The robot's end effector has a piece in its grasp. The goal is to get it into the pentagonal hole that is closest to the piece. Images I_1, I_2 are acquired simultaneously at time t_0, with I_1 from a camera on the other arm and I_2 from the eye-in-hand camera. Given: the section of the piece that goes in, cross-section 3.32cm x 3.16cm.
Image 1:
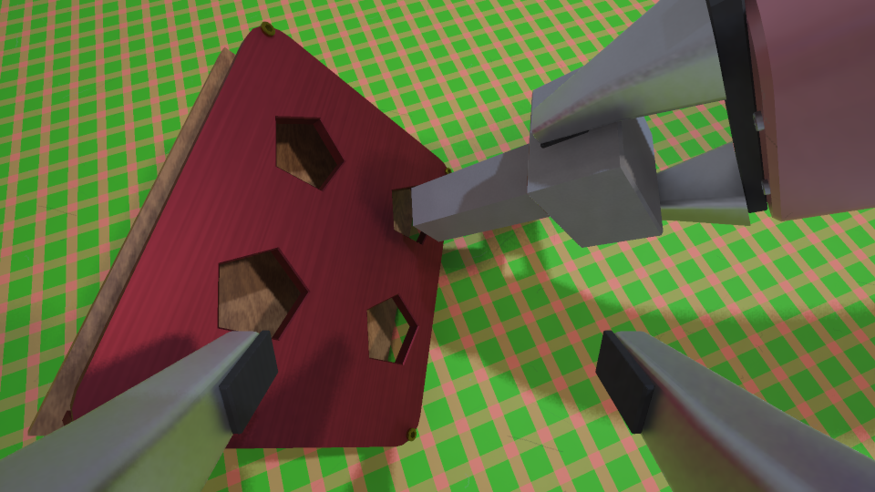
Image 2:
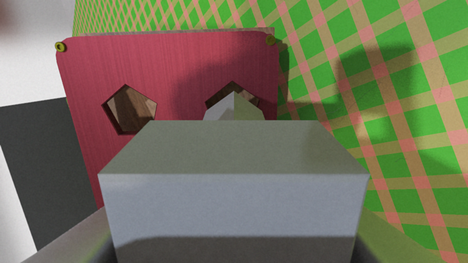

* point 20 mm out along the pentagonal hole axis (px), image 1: [439, 205]
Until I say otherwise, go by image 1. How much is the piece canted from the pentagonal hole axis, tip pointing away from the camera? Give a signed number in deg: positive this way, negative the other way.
0
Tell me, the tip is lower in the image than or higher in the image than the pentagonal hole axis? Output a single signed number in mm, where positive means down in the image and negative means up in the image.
2
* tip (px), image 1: [430, 211]
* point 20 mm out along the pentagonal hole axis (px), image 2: [233, 119]
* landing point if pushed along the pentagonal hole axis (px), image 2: [233, 112]
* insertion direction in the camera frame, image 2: [0.00, -0.36, 0.93]
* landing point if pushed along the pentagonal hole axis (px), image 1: [413, 216]
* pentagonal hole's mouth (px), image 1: [413, 213]
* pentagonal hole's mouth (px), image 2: [233, 110]
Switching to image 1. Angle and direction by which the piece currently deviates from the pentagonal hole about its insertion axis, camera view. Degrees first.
2° clockwise
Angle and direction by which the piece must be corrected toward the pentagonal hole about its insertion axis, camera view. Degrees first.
2° counterclockwise
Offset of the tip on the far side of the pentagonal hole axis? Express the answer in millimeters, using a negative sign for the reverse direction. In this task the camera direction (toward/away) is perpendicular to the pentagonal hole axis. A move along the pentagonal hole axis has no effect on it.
-1
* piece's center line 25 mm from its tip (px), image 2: [233, 135]
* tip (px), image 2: [233, 119]
